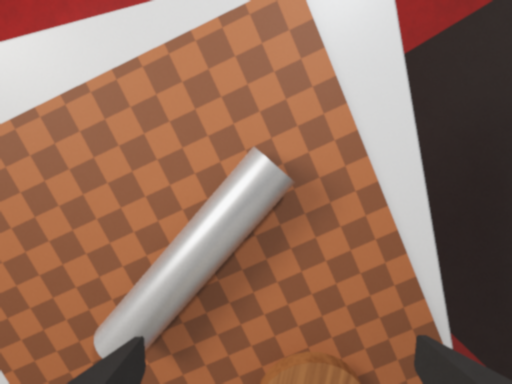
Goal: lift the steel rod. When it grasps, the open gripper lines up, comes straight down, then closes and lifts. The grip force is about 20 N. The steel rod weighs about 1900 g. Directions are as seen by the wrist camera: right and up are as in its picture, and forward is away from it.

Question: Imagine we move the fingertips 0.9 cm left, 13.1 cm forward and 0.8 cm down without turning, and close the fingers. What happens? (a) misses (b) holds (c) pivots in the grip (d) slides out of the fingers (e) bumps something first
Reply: e

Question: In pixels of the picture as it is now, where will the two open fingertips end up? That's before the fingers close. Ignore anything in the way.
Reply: [192, 276] and [318, 276]

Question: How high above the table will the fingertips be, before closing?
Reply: 1.6 cm

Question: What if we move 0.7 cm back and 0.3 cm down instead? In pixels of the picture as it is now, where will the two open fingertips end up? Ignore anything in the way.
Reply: [138, 371] and [424, 370]

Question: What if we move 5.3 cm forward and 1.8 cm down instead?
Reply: [179, 335] and [363, 334]

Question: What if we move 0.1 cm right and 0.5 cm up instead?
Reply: [148, 338] and [418, 337]
